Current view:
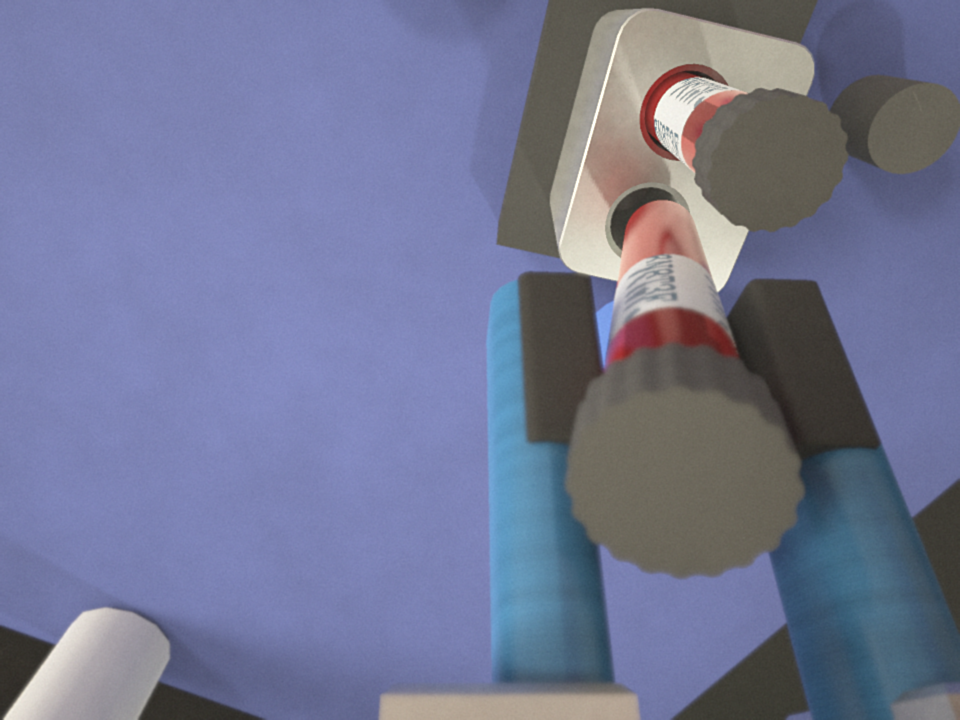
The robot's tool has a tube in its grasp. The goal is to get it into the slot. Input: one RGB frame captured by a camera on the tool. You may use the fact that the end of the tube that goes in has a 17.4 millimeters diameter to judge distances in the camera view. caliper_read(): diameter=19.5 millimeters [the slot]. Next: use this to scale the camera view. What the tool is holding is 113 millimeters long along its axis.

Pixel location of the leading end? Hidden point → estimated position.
[660, 234]
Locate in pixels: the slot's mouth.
[647, 224]
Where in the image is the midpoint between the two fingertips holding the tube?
[647, 325]
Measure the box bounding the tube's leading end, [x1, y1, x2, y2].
[628, 203, 692, 264]
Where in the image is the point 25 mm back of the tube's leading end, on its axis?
[661, 258]
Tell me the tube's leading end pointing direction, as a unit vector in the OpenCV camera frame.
[0.24, -0.39, 0.89]
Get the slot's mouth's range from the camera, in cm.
18.0 cm
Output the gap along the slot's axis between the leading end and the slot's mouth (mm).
10.4 mm
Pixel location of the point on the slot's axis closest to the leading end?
[654, 236]
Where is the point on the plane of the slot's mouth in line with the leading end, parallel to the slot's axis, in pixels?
[652, 222]
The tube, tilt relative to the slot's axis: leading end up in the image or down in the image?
down
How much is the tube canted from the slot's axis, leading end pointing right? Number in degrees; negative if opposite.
+11
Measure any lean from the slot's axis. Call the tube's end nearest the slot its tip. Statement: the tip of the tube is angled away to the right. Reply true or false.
true
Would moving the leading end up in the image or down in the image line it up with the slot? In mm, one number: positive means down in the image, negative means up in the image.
+0.7
